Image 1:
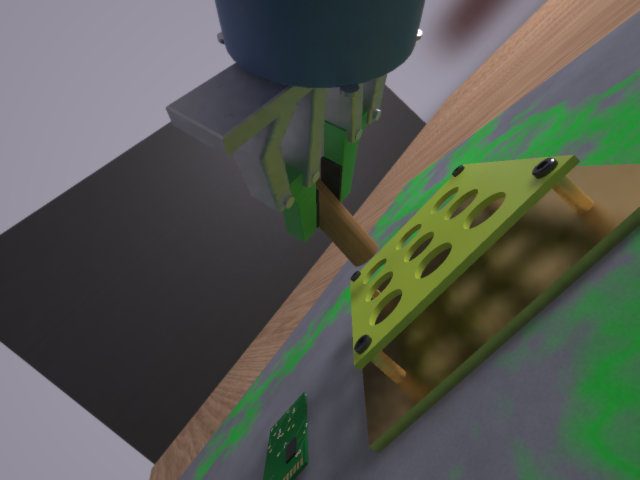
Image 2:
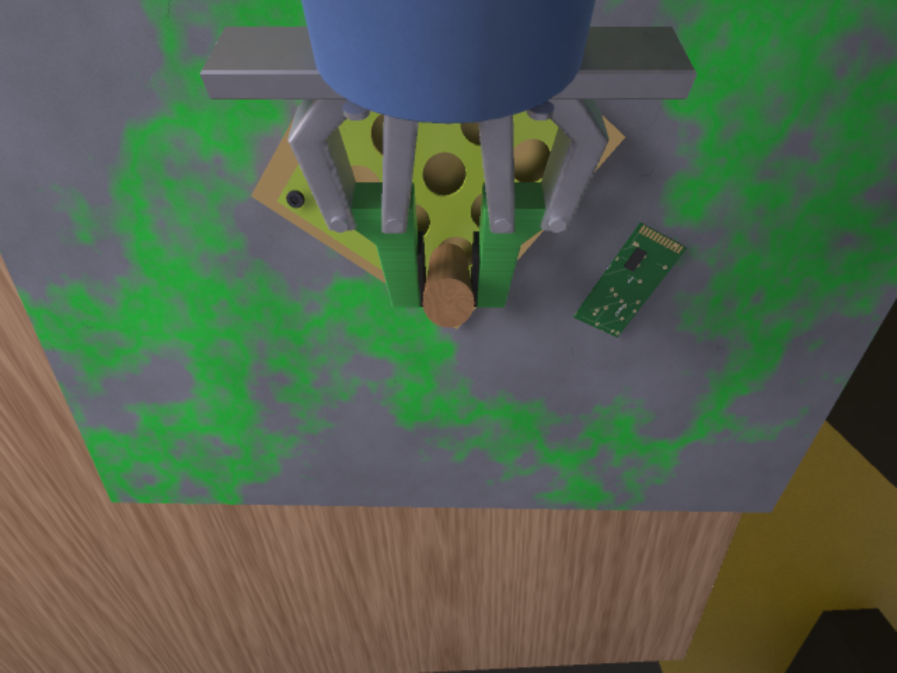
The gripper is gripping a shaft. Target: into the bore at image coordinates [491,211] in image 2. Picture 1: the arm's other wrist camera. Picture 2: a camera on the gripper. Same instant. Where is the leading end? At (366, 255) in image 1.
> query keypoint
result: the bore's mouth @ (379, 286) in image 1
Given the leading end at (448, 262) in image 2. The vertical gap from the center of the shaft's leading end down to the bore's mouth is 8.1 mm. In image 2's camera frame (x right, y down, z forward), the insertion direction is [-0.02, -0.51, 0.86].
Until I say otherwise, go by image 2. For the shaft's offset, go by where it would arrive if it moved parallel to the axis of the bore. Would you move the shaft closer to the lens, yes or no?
Yes

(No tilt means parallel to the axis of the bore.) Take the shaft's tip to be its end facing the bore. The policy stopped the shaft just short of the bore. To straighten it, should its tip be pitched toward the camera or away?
Its tip should be pitched toward the camera.

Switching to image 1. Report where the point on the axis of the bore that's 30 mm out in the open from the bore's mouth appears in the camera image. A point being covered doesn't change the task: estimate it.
(327, 239)

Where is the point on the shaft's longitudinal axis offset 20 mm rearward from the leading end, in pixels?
(340, 226)

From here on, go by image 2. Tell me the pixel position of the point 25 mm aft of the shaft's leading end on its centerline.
(448, 278)

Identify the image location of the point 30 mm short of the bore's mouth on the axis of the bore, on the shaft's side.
(500, 236)

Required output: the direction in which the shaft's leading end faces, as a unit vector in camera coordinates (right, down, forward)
[0.00, -0.37, 0.93]

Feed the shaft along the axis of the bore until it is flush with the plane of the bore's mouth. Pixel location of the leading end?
(448, 255)

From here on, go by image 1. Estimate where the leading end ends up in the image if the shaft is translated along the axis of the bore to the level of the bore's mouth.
(378, 266)

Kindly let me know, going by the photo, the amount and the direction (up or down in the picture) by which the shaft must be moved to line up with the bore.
Down, 6.6 mm

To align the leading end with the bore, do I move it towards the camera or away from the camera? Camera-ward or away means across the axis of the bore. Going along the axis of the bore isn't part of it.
Towards

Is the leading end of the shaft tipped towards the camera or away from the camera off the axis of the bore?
Away

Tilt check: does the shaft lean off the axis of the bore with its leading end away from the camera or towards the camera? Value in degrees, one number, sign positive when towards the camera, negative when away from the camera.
-8
